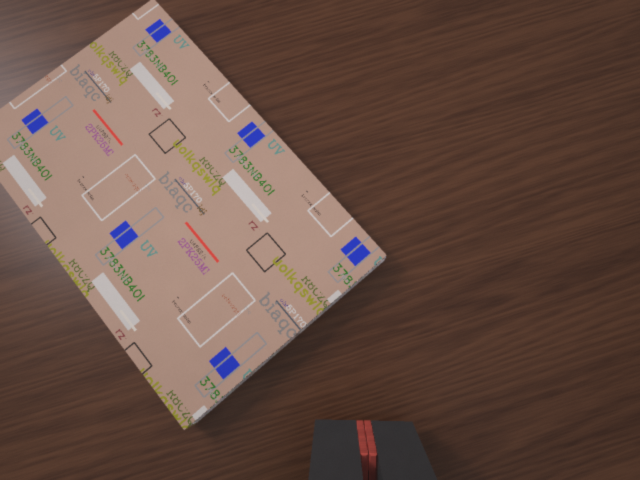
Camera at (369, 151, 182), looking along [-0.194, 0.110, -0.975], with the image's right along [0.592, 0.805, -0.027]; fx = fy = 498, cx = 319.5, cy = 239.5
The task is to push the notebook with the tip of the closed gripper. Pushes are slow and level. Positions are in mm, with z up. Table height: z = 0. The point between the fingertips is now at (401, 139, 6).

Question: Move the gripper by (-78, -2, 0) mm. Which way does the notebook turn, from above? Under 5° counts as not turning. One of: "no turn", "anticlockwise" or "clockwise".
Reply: no turn
